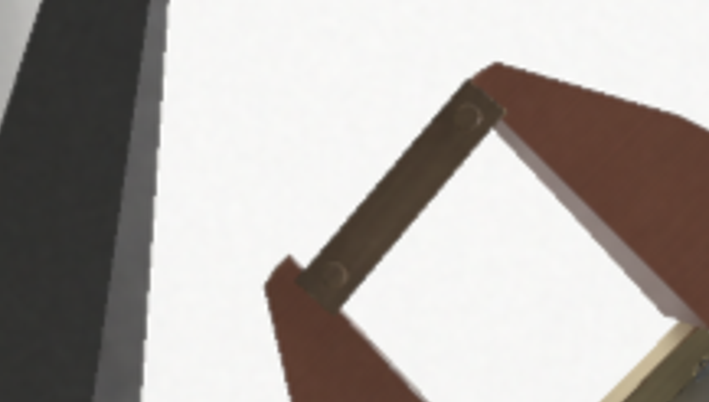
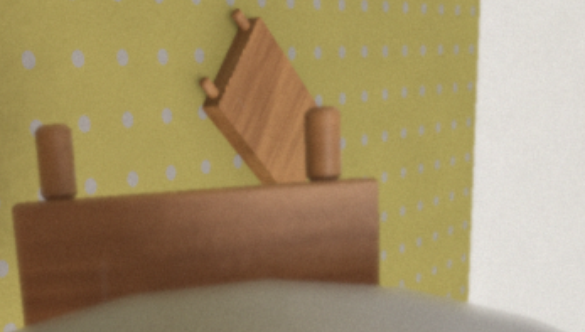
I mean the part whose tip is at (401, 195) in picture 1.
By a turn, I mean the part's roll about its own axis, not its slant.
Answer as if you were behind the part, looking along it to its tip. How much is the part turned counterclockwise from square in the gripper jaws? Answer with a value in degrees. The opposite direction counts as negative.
-6
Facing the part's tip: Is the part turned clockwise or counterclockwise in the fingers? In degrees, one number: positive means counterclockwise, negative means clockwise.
6
